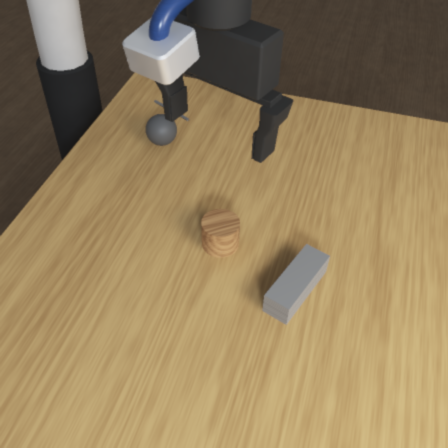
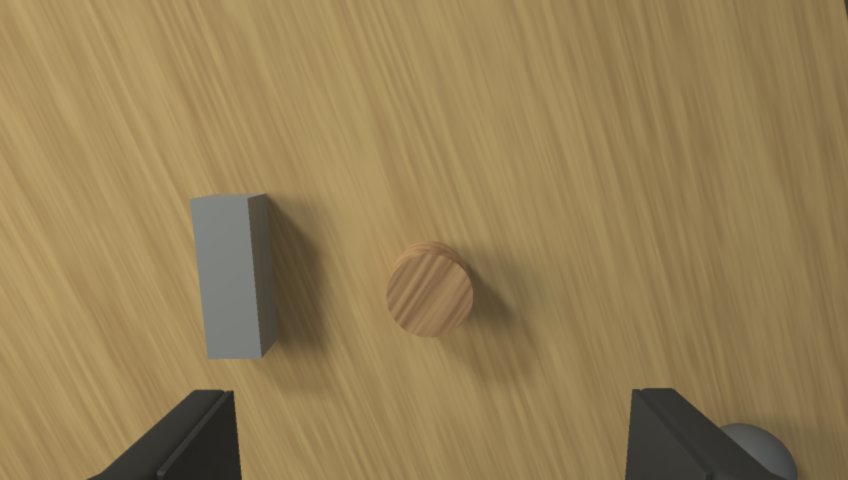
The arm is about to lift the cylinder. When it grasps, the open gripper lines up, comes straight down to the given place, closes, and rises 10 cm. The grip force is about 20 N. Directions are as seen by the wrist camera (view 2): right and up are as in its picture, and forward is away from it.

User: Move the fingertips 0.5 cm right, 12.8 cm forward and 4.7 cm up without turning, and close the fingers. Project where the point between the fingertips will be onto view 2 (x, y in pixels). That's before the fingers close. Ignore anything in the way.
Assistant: (438, 235)

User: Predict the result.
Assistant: It slips out as the fingers close.

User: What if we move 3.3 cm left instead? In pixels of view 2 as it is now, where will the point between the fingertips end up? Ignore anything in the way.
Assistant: (289, 435)

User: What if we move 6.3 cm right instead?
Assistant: (706, 435)

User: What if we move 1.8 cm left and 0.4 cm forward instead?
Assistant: (356, 428)

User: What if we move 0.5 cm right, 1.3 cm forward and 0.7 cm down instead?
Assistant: (449, 443)

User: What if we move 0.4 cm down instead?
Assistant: (432, 454)

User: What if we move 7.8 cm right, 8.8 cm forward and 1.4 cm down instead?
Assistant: (615, 381)

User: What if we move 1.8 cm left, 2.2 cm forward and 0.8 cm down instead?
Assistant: (364, 429)
